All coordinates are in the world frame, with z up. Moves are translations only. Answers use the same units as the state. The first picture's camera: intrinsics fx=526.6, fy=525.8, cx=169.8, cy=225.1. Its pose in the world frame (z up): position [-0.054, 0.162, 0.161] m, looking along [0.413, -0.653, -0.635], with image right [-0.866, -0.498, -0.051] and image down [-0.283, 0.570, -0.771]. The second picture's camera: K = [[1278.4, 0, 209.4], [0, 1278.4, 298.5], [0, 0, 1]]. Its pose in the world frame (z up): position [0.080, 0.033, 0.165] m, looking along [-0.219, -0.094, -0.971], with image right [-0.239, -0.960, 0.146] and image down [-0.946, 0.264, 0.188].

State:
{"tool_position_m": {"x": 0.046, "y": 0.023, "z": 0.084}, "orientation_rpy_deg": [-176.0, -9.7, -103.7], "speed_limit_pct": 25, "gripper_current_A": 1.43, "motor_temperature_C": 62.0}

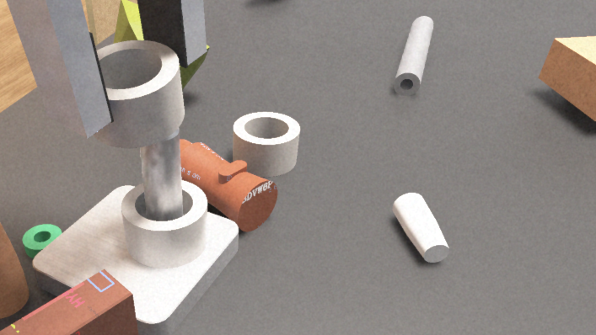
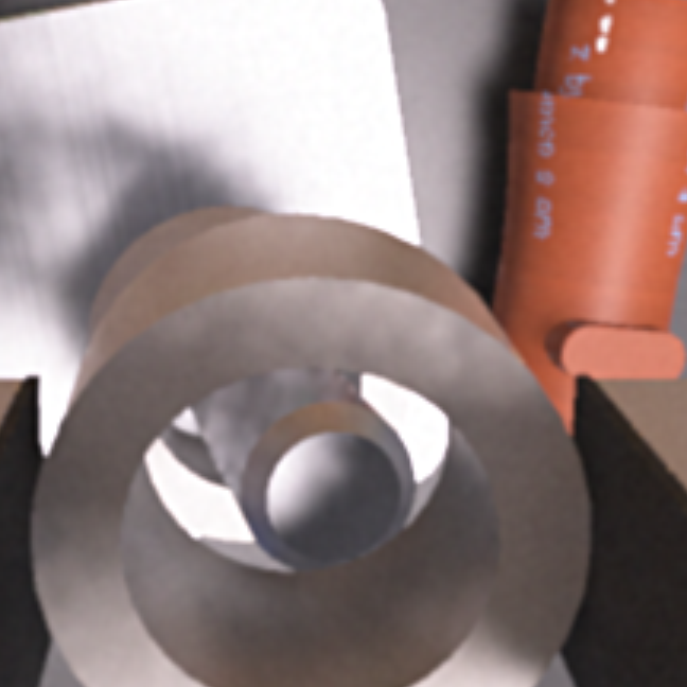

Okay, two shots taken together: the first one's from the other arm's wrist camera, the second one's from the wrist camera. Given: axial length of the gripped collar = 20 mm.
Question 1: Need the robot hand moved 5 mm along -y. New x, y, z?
{"x": 0.046, "y": 0.018, "z": 0.084}

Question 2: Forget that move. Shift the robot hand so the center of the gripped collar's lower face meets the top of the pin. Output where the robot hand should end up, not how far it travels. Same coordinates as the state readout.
{"x": 0.039, "y": 0.021, "z": 0.081}

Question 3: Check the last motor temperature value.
62.0 C
